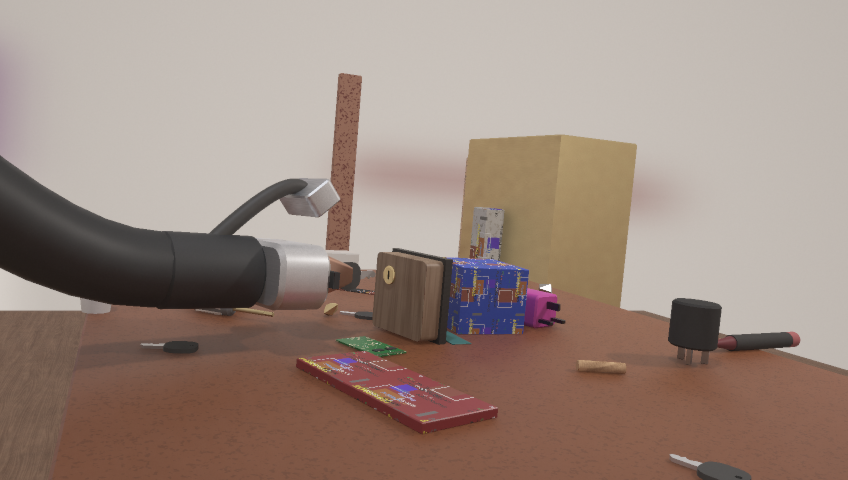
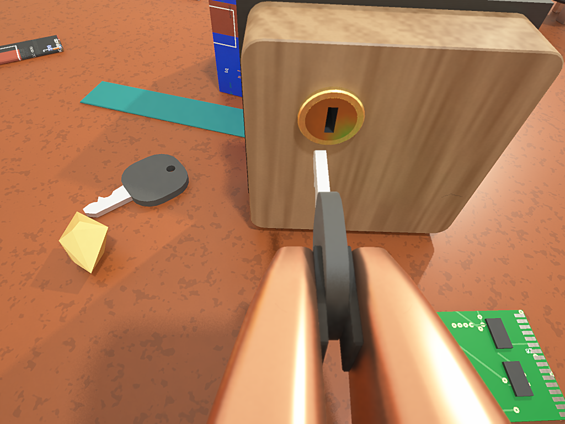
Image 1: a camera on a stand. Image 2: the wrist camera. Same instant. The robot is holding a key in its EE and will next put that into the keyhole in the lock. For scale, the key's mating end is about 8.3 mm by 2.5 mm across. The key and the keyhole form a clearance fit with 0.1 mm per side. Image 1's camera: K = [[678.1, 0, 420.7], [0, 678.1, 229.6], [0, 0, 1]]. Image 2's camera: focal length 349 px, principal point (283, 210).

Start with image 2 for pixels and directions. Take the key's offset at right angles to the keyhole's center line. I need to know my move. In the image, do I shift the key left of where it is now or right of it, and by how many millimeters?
Right of it, 4.0 mm
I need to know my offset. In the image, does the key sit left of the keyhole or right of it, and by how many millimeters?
Left of it, 4.0 mm
